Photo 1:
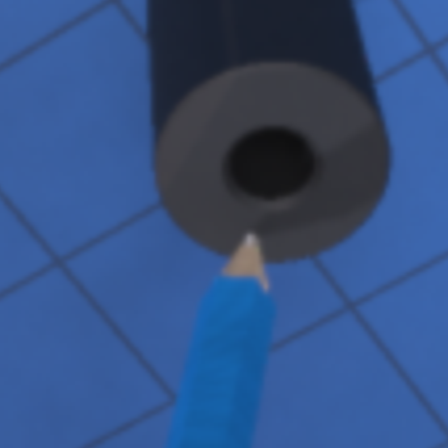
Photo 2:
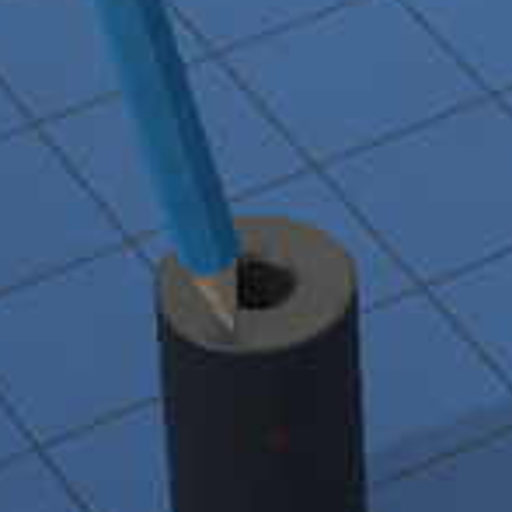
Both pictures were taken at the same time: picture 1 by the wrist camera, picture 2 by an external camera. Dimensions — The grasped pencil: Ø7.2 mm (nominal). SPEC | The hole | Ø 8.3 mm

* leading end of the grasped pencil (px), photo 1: [252, 237]
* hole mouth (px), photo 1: [272, 168]
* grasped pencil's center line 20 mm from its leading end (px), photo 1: [226, 363]
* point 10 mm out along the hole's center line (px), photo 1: [281, 226]
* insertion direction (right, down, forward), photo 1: [0.00, -0.49, 0.87]
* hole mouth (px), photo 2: [255, 280]
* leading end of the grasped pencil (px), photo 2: [233, 327]
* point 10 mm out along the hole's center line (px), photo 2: [251, 214]
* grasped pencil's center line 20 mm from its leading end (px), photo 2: [190, 193]
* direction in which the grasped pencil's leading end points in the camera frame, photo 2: [0.23, 0.78, 0.59]
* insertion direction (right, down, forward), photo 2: [0.04, 0.79, 0.61]
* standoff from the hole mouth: 0.2 mm
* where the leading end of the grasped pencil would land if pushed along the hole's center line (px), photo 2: [233, 328]
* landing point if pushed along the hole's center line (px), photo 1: [252, 236]
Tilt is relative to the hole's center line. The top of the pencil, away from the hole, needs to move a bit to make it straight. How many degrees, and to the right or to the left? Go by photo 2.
10.7° to the right
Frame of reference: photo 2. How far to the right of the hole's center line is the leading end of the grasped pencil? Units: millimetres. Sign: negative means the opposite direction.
-2.8
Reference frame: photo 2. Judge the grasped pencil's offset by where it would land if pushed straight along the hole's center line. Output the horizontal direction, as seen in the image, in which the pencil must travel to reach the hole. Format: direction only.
right
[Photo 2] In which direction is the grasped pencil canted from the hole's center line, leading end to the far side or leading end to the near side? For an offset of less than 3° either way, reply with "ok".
ok
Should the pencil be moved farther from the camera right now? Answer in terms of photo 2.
Yes
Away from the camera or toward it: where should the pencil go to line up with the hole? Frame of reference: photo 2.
Away from it
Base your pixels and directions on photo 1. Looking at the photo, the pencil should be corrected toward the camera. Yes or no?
Yes
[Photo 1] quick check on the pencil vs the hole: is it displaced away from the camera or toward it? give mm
away from the camera, 7.5 mm
